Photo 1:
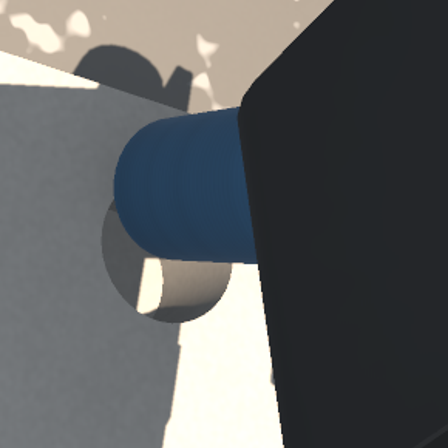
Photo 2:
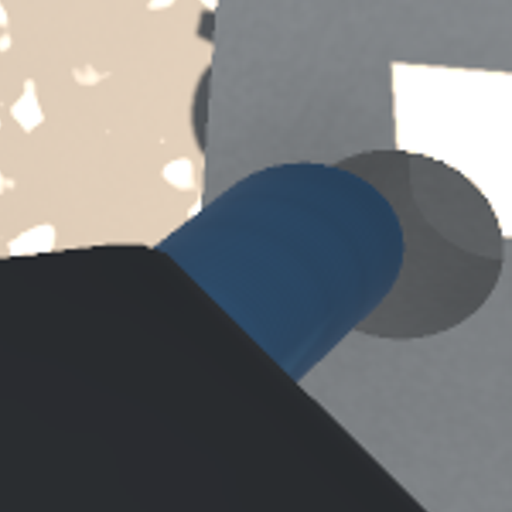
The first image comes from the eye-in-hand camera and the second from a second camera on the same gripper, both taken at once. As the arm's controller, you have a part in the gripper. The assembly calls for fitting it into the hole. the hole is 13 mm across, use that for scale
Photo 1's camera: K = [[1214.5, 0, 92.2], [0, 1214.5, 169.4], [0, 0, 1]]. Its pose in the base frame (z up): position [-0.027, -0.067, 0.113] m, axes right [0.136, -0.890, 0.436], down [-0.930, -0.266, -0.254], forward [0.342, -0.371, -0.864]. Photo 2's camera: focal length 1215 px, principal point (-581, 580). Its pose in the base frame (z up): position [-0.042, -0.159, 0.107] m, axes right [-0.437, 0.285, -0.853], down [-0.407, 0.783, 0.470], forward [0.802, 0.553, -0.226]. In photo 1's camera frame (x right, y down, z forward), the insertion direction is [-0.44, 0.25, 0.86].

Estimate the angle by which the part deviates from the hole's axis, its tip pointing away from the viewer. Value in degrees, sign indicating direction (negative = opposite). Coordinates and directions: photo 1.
4.7
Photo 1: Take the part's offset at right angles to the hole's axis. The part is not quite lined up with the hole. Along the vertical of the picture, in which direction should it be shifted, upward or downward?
Downward
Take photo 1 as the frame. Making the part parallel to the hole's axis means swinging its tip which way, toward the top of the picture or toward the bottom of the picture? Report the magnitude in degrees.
11.4° down
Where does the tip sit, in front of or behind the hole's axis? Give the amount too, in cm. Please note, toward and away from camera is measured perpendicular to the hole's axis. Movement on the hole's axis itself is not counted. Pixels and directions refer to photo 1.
0.23 cm behind
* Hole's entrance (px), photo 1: (168, 248)
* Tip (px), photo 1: (177, 188)
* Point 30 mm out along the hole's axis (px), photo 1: (394, 157)
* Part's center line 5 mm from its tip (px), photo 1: (207, 187)
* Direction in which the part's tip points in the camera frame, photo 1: [-0.44, 0.04, 0.90]
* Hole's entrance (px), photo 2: (387, 247)
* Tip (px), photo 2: (294, 251)
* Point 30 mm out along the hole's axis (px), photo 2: (52, 451)
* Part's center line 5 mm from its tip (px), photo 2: (260, 281)
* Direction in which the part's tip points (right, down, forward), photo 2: [0.76, -0.51, 0.41]
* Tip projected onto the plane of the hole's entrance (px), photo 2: (309, 243)
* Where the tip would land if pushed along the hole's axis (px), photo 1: (168, 192)
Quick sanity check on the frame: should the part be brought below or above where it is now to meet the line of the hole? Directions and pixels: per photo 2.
Below
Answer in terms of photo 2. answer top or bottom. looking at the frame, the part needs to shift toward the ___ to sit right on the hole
bottom
